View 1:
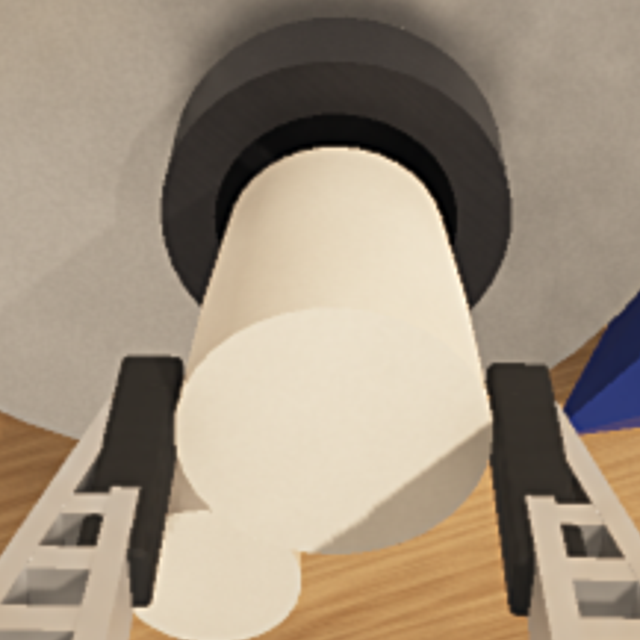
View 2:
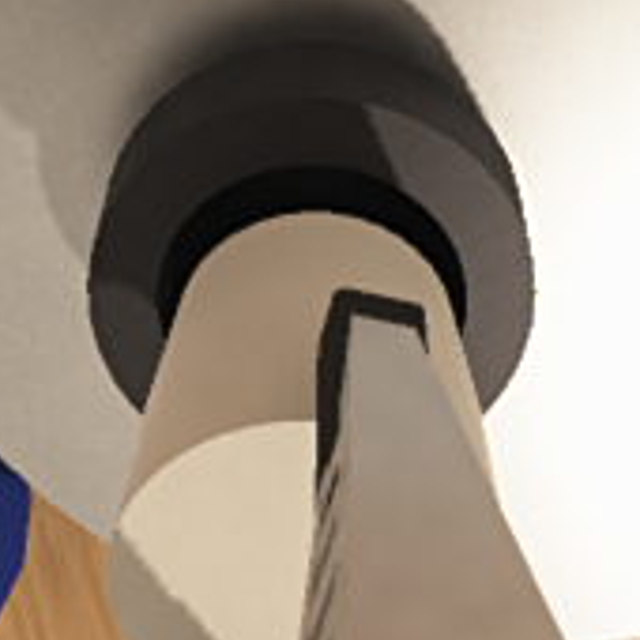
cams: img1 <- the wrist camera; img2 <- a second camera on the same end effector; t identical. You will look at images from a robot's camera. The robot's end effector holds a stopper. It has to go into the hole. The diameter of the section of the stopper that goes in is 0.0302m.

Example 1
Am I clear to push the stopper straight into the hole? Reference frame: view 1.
Yes. It's lined up and straight, so slide it straight in.

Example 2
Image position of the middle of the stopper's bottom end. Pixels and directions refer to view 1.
(335, 242)

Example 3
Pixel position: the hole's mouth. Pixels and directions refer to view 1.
(335, 222)

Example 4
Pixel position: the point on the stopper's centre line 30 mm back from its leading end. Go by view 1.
(334, 393)

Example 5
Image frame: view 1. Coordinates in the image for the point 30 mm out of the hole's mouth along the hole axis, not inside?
(332, 365)

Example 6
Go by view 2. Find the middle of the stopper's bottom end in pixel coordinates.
(315, 334)

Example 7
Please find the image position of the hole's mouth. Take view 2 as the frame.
(311, 304)

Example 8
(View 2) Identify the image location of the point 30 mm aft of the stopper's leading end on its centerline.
(310, 528)

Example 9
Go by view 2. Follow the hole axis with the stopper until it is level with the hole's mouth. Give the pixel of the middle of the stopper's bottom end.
(315, 305)

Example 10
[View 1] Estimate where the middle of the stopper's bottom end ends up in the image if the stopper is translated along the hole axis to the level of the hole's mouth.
(336, 220)
